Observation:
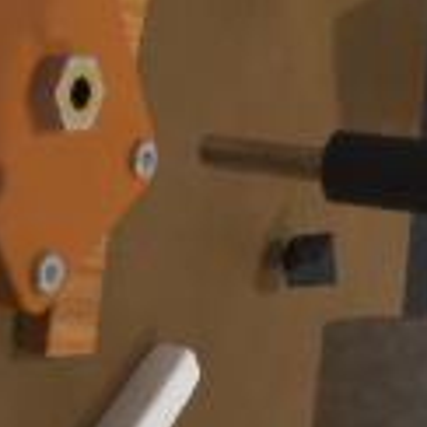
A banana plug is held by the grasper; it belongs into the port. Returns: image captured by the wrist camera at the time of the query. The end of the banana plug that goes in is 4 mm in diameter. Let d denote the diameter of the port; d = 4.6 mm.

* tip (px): (202, 150)
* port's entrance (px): (80, 93)
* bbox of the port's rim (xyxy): [70, 75, 90, 111]
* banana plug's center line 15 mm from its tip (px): (312, 163)
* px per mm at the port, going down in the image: 7.7
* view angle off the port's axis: 54°
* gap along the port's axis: 20.6 mm
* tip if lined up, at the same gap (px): (213, 108)
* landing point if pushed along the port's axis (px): (69, 132)
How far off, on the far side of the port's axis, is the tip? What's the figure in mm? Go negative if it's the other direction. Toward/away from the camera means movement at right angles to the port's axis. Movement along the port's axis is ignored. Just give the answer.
-1.5
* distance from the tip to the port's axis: 5.4 mm
